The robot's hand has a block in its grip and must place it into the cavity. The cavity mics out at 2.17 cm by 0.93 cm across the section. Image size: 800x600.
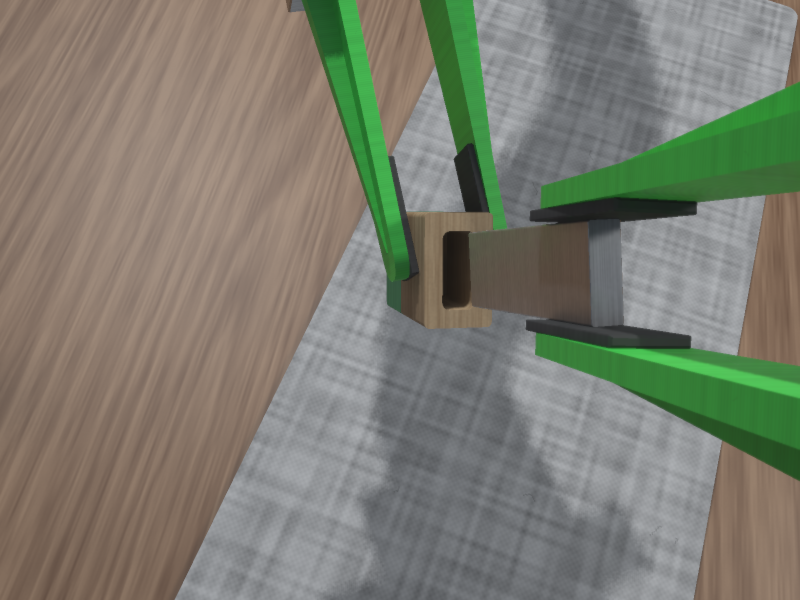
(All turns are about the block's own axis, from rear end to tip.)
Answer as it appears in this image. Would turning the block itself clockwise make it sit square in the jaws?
Yes

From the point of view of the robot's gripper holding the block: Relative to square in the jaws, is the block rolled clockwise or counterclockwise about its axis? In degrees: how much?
5° counterclockwise

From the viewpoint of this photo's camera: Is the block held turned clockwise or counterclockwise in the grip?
Counterclockwise

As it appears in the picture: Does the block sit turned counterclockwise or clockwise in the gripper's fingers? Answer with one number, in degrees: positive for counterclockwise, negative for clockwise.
5
